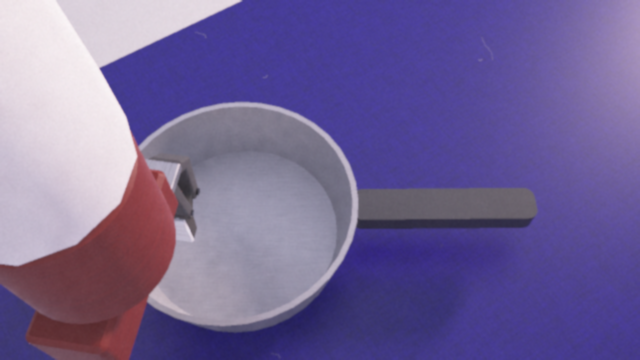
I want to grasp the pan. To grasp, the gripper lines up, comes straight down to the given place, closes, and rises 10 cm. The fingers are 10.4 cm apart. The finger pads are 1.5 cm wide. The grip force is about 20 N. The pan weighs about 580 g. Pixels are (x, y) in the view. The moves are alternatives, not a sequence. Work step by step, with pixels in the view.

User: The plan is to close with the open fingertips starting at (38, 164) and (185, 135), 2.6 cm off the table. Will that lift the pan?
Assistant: Way in: a finger hits the pan at (181, 116).
Answer: No

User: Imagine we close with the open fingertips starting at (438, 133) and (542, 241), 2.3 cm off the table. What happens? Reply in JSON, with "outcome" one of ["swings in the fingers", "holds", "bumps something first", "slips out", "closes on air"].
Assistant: Way in: clear.
The fingers overlap it by 1.9 cm from their tips.
Width at the pads: 2.9 cm
Once gripped, the pads press on it about 15° from head-on.
Weight: about 580 g
Center of mass: (250, 223), 17.7 cm horizontally from the middle of where it's gripped
That's more twist than the pads can resist.
Answer: {"outcome": "swings in the fingers"}
